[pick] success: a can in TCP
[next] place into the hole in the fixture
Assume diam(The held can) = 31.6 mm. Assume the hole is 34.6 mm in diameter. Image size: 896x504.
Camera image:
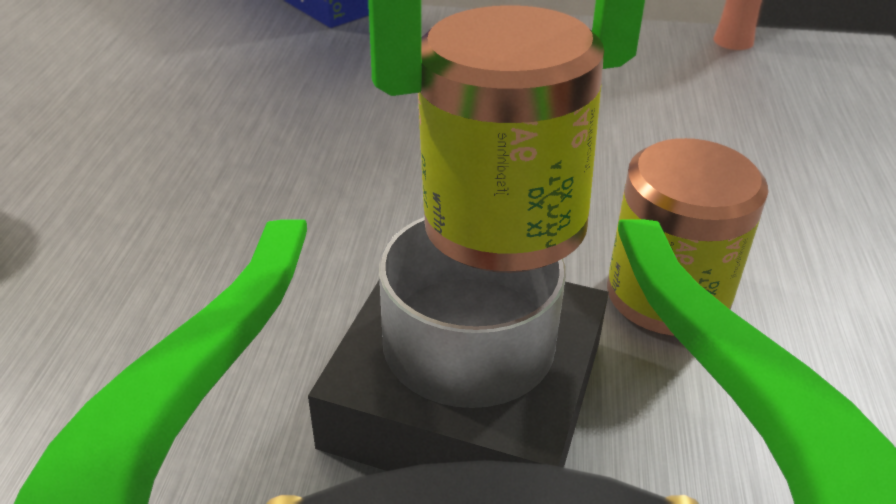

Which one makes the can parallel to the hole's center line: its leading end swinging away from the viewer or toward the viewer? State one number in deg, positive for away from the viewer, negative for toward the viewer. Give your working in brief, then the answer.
If it were straight, the can would be seen about 52° from end-on
It's seen about 55° from end-on
Its back end leans 55 - 52 = 3° away from the viewer, so its leading end points toward the viewer
Answer: 3
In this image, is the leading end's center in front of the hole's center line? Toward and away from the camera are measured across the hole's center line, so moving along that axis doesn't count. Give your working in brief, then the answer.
Leading end at (505, 229), hole at (472, 264)
Gap along the axis ≈ 7.0 mm
Pushed straight in, it lands at (503, 256)
Its miss has a component of 10.1 px away from the viewer
Scale that way ≈ 3.25 px/mm
Offset = 10.1 / 3.25 = 3.1 mm
Answer: no
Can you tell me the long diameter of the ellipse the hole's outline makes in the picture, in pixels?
174 px
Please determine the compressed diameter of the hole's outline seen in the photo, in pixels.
113 px
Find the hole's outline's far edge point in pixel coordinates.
(476, 212)
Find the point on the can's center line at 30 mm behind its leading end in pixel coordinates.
(508, 88)
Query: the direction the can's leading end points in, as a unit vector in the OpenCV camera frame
[0.02, 0.80, 0.60]
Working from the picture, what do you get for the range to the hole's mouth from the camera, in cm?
16.6 cm
